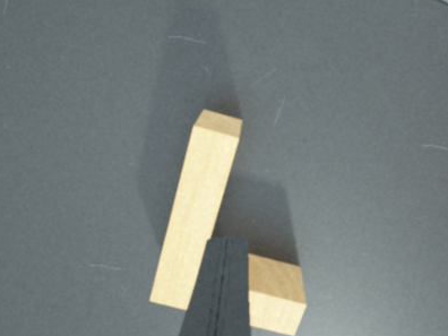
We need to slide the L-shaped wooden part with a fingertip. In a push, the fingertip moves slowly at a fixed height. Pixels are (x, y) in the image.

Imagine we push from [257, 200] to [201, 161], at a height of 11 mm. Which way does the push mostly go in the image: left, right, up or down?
left

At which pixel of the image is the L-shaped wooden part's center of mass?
[216, 239]

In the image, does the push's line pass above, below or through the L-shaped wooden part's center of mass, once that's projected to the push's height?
Above it

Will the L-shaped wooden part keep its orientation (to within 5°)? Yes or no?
No
